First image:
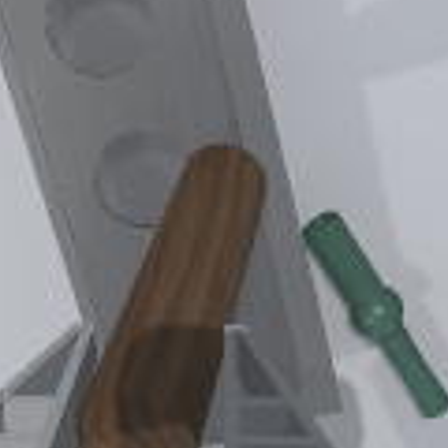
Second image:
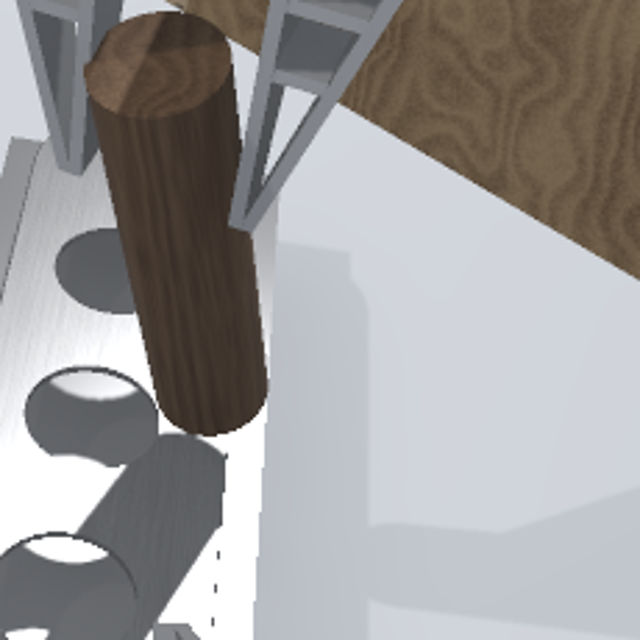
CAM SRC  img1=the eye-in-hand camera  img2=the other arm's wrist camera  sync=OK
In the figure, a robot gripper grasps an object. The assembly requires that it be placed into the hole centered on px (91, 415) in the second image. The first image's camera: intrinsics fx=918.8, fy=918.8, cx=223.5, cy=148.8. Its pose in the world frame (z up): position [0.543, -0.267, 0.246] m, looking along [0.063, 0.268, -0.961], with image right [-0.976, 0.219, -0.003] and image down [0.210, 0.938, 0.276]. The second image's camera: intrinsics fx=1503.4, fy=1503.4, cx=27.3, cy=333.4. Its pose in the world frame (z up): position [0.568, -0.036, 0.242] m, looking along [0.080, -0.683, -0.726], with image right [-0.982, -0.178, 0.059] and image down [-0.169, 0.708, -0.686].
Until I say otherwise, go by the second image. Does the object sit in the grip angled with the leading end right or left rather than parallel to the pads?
right
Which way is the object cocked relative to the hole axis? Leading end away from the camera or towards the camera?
away
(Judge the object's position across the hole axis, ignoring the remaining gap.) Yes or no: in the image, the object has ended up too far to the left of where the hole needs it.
No
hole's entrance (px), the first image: [144, 179]
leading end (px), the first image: [224, 181]
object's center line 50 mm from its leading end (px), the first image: [173, 329]
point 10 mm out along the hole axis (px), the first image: [140, 193]
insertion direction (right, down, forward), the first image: [0.00, -0.28, 0.96]
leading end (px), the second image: [211, 388]
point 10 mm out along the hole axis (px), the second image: [97, 377]
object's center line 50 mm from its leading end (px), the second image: [179, 195]
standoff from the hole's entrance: 13 mm
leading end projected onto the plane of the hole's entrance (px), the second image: [200, 437]
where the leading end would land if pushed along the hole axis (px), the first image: [225, 164]
